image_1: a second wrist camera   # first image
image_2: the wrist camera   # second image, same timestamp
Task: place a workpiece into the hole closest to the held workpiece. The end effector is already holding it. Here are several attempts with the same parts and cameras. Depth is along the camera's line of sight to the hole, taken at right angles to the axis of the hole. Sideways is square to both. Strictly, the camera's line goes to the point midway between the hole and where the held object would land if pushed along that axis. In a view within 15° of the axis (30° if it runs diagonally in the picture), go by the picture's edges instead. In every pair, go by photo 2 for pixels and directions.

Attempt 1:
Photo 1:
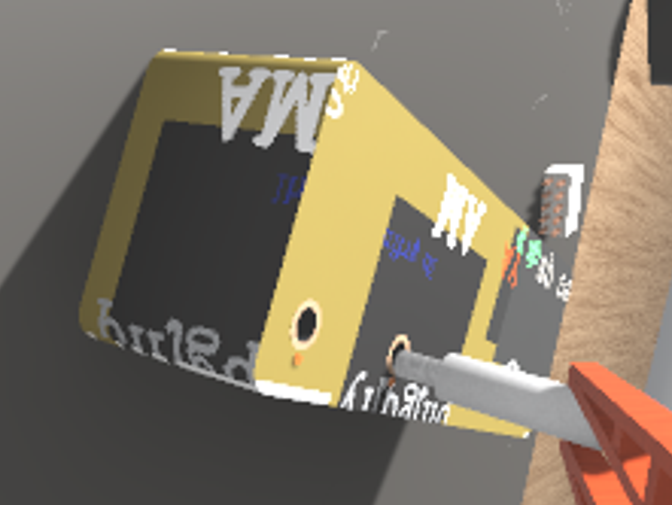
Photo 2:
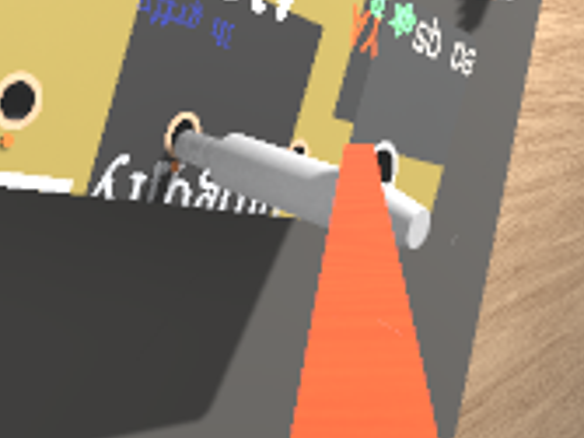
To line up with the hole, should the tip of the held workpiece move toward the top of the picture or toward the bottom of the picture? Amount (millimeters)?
1.4 mm up
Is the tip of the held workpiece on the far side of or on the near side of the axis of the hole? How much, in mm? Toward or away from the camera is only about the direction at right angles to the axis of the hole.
0.4 mm to the far side
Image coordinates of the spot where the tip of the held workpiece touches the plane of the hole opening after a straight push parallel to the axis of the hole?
(182, 143)
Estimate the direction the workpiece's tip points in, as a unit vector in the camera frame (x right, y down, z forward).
[-0.81, -0.24, 0.53]

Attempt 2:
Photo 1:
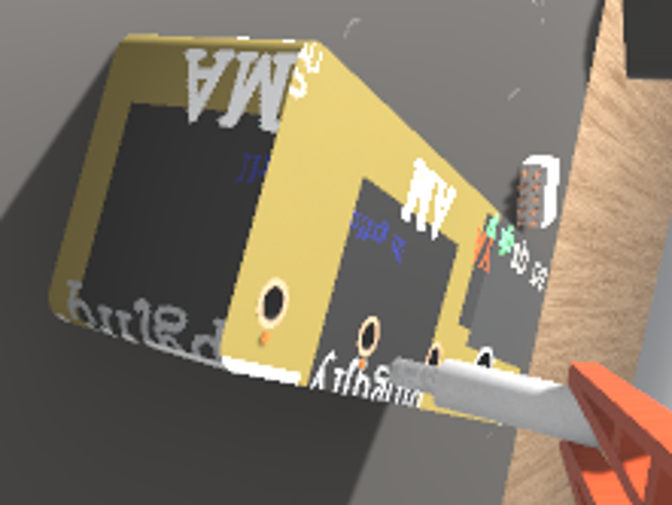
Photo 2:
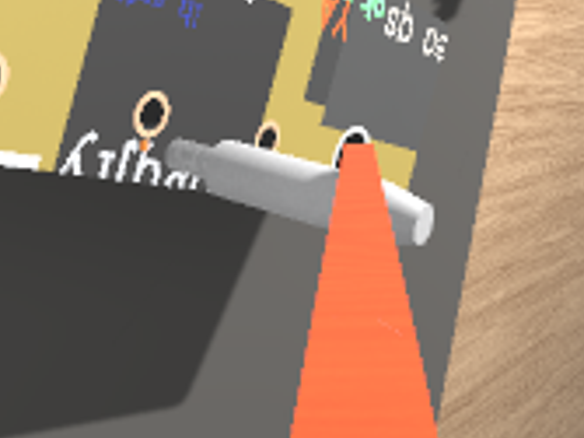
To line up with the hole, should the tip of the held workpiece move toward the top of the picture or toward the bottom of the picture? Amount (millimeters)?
5.4 mm up
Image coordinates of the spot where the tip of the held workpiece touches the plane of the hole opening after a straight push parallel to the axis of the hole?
(143, 143)
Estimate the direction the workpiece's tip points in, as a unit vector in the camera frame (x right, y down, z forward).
[-0.86, -0.20, 0.48]

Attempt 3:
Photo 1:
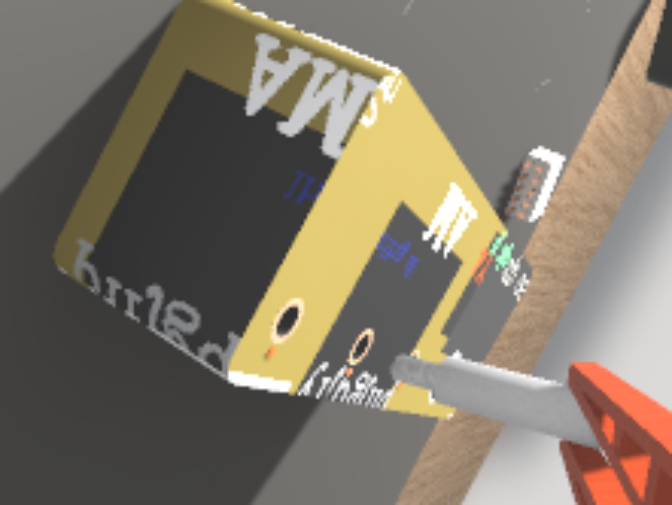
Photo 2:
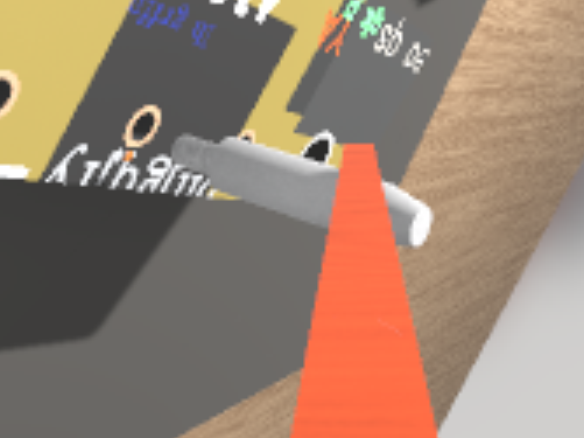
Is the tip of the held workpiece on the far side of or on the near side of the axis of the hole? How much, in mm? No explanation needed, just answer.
1.2 mm to the far side
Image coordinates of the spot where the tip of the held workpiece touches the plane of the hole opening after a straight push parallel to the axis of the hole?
(147, 127)
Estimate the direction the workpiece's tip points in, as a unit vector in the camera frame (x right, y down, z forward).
[-0.83, -0.22, 0.51]

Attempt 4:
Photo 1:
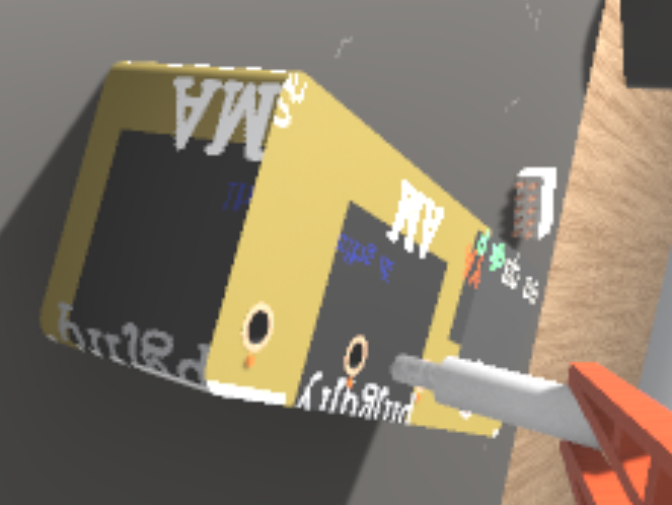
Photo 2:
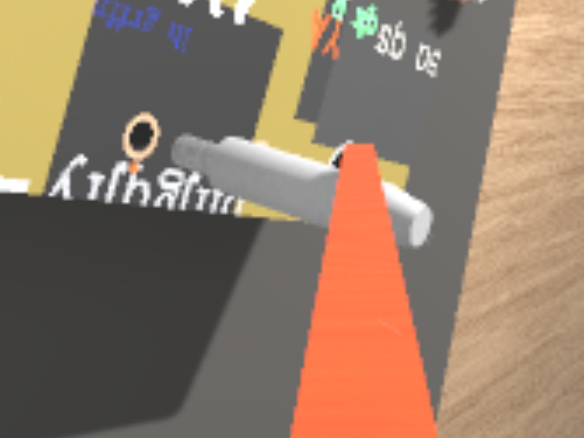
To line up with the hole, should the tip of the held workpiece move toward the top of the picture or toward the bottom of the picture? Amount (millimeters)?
0.0 mm
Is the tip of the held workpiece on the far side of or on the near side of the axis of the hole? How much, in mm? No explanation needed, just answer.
0.0 mm
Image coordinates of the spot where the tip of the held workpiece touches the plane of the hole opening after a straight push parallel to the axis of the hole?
(141, 136)
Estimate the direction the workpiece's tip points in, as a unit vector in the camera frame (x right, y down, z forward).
[-0.83, -0.22, 0.51]

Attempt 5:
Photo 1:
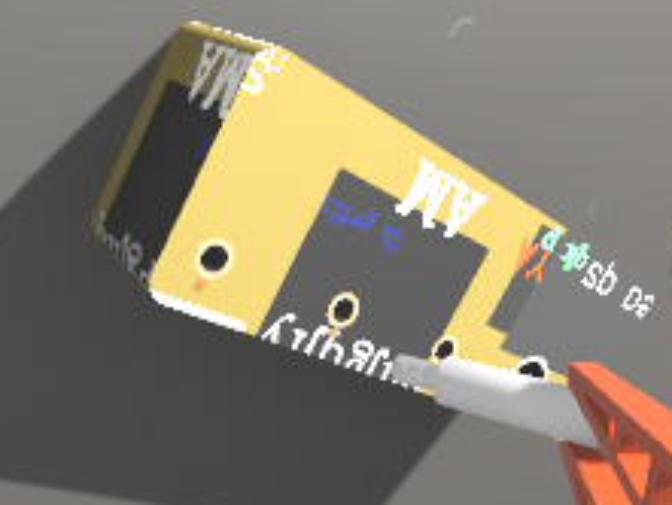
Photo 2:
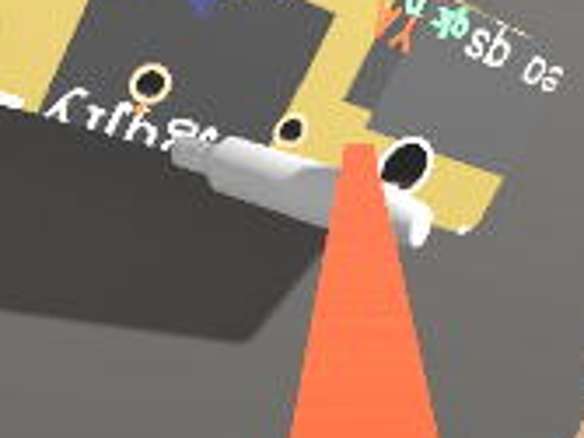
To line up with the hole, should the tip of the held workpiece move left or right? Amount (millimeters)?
4.1 mm right
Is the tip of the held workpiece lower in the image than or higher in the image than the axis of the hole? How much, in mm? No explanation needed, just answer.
0.2 mm lower
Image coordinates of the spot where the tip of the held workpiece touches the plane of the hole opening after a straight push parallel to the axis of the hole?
(130, 89)
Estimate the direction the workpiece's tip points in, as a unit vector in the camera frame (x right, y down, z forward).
[-0.83, -0.22, 0.51]

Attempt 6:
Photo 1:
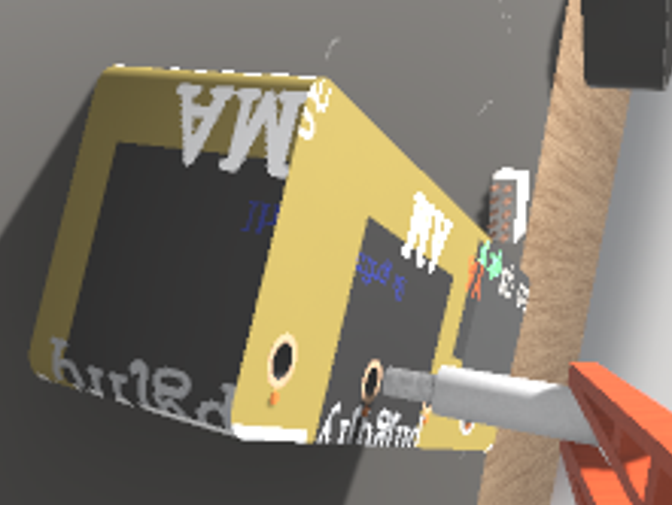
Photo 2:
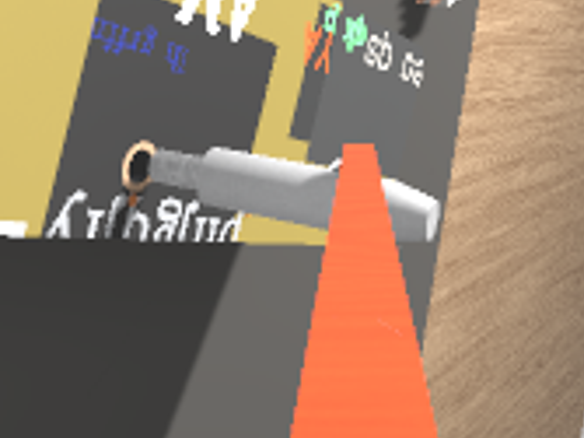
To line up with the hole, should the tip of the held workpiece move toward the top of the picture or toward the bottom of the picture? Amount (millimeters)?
1.0 mm down
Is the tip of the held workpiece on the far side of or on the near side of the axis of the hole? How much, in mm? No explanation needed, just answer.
1.5 mm to the far side
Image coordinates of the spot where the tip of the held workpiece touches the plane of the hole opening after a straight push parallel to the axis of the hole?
(147, 162)
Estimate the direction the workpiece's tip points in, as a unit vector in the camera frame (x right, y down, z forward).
[-0.93, -0.15, 0.34]
